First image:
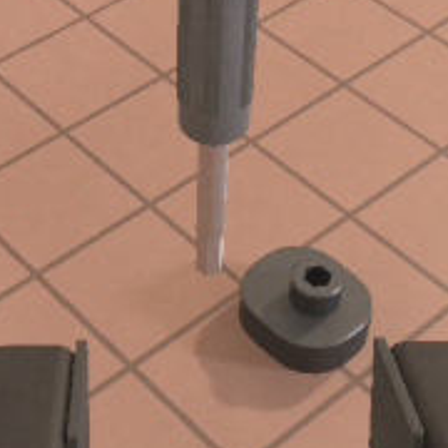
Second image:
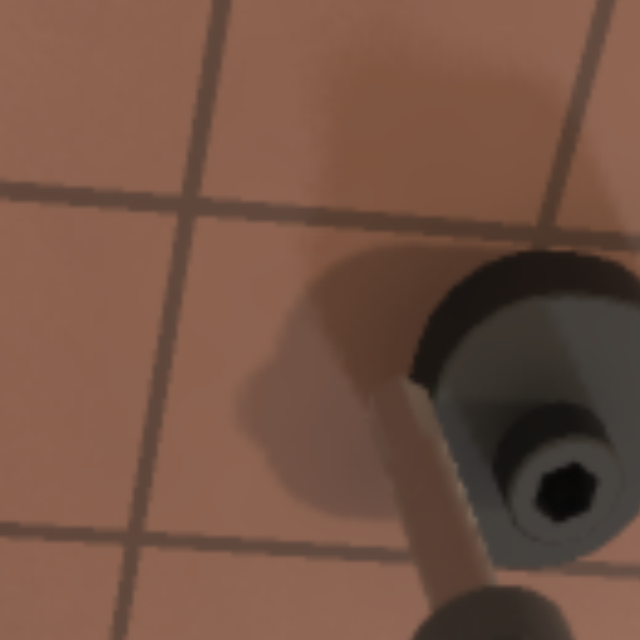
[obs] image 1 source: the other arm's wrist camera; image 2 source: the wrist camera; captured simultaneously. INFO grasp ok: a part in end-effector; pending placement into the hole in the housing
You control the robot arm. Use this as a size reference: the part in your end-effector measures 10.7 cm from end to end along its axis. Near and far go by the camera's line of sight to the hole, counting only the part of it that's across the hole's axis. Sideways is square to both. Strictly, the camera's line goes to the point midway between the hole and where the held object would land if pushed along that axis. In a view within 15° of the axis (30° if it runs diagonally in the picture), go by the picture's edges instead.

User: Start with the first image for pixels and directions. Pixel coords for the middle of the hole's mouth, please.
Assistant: [317, 276]
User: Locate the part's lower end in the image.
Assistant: [208, 267]
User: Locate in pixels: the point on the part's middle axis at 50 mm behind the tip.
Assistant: [216, 62]
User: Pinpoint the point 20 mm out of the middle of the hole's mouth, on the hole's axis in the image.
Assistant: [326, 204]
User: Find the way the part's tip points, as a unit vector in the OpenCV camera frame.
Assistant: [0.01, 0.73, 0.68]
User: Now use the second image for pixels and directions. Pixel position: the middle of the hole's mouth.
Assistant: [566, 492]
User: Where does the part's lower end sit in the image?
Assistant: [396, 404]
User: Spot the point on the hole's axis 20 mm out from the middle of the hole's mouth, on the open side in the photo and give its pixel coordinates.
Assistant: [620, 618]
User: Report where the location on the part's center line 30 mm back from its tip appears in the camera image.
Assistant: [467, 606]
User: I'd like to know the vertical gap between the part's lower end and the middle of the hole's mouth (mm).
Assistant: 7.7 mm
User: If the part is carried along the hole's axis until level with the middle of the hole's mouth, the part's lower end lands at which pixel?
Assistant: [380, 358]
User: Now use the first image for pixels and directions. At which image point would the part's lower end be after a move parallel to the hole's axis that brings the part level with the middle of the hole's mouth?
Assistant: [207, 293]
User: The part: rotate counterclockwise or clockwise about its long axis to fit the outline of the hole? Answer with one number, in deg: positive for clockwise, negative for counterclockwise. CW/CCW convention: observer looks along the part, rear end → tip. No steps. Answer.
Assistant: 7.6
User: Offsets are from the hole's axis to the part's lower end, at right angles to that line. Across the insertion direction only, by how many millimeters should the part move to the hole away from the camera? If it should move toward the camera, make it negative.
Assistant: +6.9 mm
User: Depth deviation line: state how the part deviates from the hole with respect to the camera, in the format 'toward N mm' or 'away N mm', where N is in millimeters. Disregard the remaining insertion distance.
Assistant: toward 6.9 mm
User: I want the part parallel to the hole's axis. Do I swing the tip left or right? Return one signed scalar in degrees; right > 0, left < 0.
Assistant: 0.0
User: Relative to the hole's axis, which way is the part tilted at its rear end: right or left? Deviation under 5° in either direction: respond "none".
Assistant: none
